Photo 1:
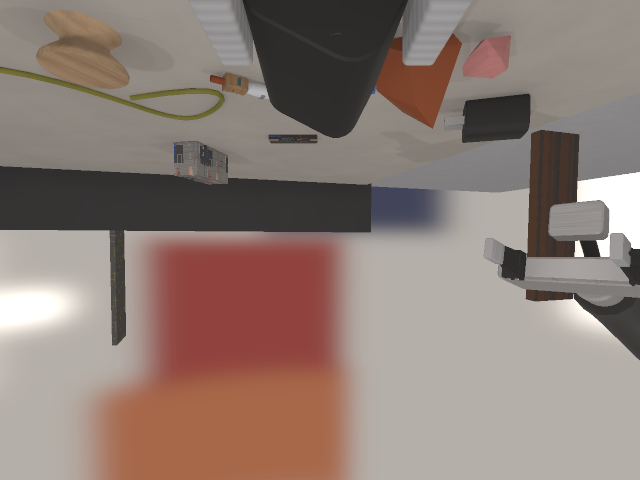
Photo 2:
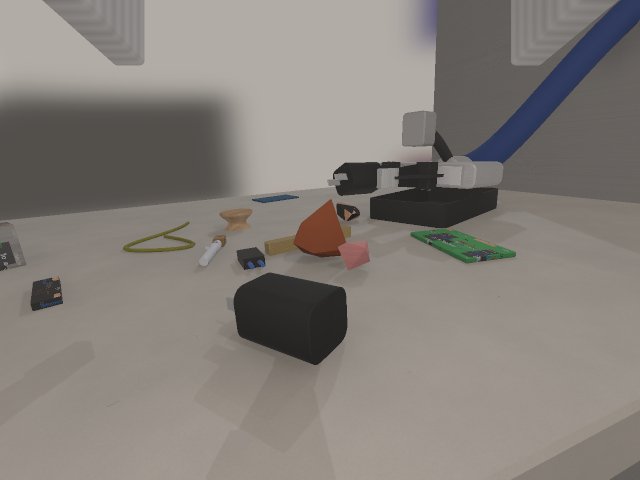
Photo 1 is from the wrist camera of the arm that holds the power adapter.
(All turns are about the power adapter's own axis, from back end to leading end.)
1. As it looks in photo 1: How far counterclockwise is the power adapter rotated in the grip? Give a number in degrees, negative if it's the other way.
-27
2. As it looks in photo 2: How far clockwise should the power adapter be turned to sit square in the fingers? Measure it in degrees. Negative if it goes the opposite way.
27
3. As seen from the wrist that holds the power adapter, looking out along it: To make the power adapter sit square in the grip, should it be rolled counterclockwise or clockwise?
Counterclockwise
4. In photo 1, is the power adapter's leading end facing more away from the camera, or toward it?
Away
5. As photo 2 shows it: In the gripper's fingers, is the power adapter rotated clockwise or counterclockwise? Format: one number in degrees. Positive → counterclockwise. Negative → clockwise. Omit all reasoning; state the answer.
27
